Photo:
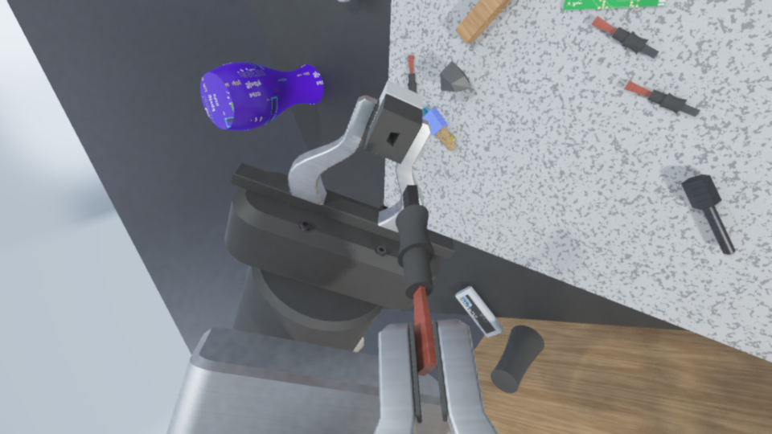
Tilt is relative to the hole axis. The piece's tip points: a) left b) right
a

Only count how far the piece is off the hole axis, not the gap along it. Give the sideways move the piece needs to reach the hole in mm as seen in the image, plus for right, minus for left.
-6.4 mm

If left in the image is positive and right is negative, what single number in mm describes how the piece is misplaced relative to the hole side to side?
-6.4 mm

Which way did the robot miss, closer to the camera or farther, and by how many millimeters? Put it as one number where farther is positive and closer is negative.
+2.0 mm

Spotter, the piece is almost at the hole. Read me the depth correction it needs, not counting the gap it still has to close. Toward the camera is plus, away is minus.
+2.0 mm

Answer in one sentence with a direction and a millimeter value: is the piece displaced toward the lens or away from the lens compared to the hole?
It is displaced 2.0 mm away from the lens.

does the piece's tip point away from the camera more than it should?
no
